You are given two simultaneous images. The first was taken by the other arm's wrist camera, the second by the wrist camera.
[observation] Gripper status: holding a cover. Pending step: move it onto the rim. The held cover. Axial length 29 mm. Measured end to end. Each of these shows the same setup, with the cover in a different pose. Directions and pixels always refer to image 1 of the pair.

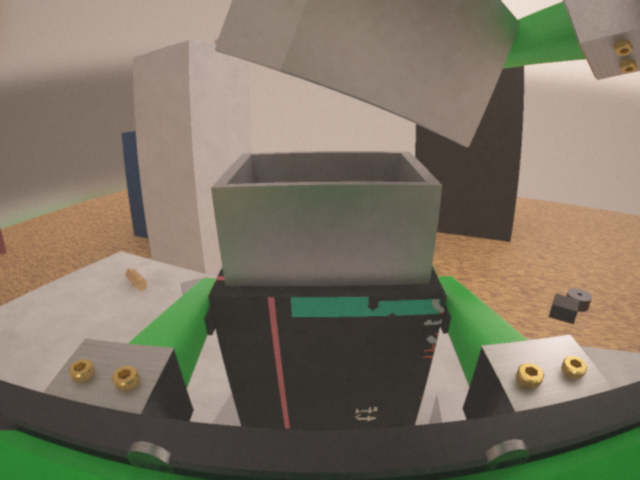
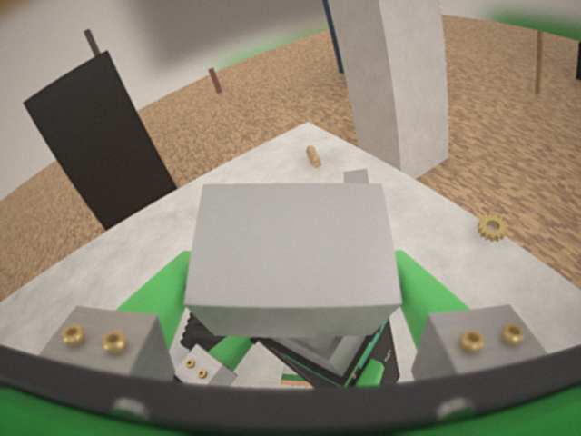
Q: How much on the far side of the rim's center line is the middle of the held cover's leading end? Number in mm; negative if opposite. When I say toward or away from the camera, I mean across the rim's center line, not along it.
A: -1
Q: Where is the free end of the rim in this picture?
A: x=326, y=164
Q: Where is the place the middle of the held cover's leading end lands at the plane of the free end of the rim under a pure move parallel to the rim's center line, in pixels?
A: x=345, y=166
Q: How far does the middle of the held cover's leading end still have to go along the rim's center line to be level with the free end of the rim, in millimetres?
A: 14 mm

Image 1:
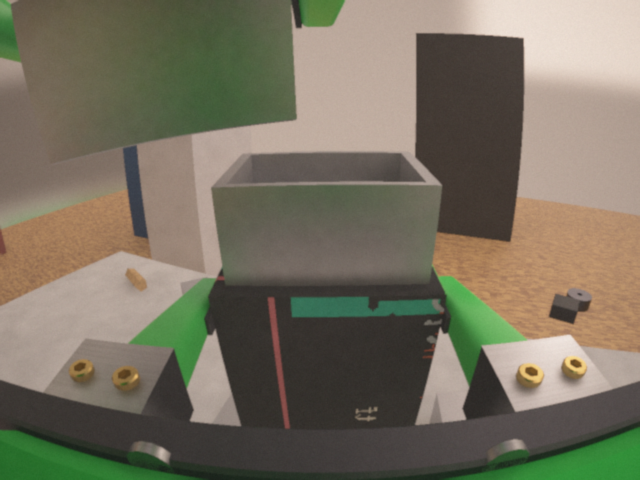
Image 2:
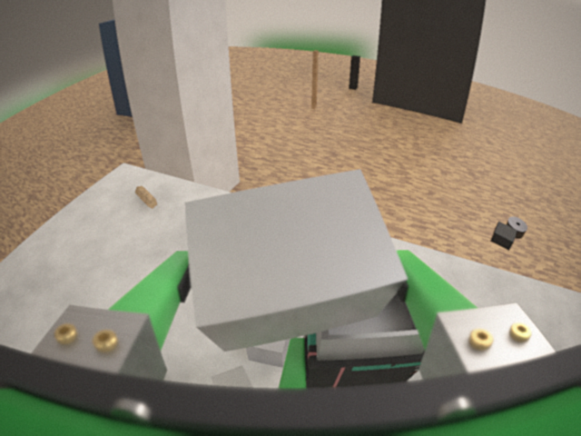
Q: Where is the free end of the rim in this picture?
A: x=326, y=164
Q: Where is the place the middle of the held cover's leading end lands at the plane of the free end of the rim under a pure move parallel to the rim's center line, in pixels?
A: x=183, y=171
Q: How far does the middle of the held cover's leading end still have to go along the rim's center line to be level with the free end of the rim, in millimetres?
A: 12 mm

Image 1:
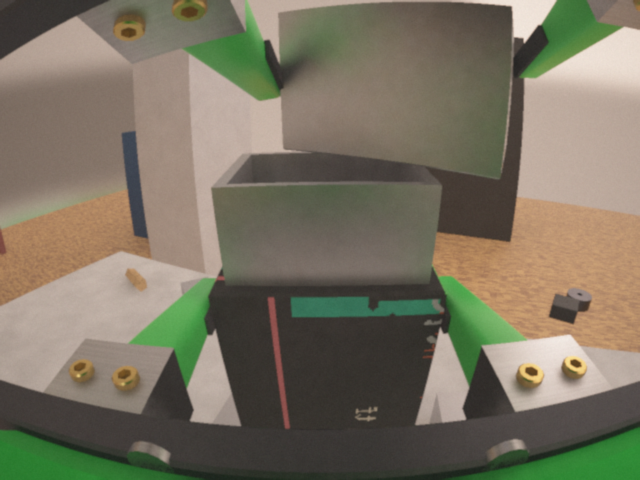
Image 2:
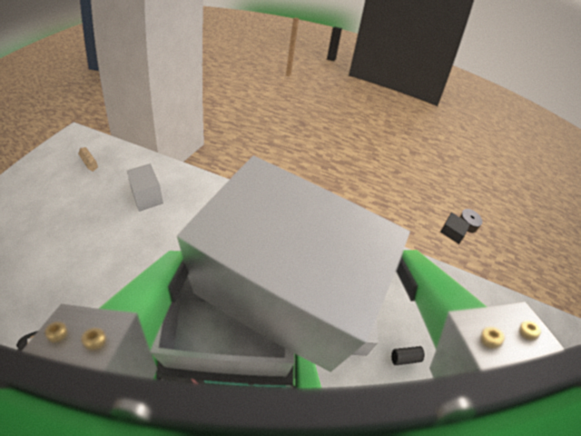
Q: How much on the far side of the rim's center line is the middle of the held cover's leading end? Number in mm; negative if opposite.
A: 10
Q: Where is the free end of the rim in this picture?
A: x=326, y=164
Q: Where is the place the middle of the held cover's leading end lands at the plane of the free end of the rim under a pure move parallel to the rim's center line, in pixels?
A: x=404, y=156
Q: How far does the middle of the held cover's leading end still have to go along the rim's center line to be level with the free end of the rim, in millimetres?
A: 2 mm

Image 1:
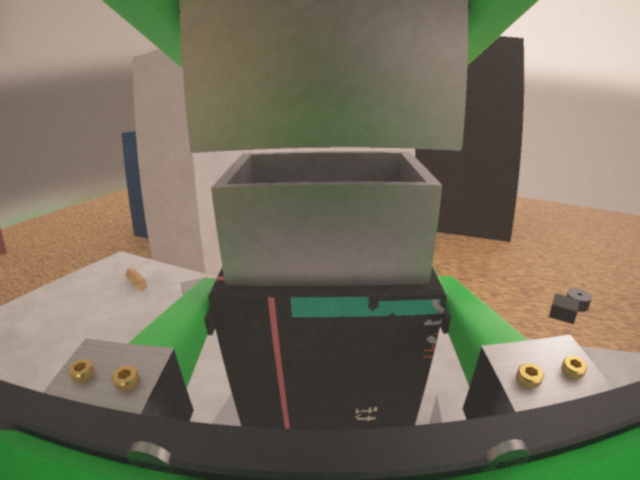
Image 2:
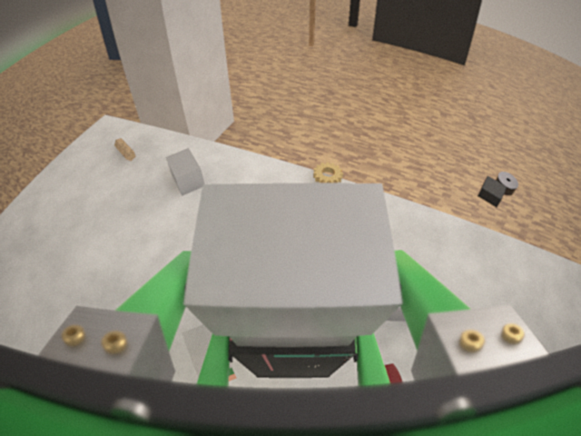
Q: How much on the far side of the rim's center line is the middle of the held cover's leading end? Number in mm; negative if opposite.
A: 0
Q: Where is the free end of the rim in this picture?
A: x=326, y=164
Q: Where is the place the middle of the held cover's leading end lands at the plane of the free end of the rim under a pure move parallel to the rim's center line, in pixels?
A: x=326, y=164
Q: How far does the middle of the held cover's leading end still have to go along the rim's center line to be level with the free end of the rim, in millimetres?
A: 7 mm
